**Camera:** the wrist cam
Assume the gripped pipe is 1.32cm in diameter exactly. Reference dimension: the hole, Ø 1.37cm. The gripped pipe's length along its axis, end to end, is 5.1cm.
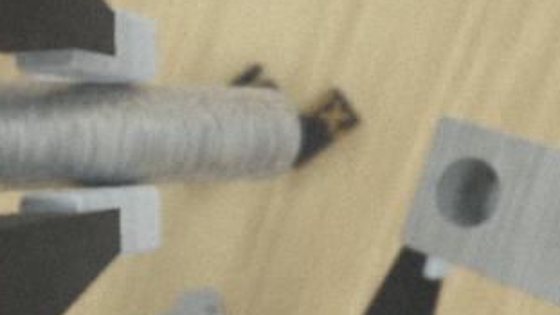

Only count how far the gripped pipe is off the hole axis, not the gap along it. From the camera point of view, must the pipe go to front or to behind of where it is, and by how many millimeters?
To behind, 2.8 mm
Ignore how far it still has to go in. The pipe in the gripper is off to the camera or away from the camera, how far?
To the camera, 2.8 mm.
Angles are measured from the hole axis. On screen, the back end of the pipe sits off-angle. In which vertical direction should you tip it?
Up
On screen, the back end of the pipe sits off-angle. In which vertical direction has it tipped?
Down
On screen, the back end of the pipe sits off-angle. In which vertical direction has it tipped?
Down
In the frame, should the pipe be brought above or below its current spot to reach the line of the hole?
Below
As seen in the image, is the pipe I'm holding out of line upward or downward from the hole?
upward
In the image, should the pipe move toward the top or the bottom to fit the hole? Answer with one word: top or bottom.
bottom
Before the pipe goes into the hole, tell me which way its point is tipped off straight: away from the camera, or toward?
Toward
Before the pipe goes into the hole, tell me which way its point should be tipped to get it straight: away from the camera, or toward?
Away
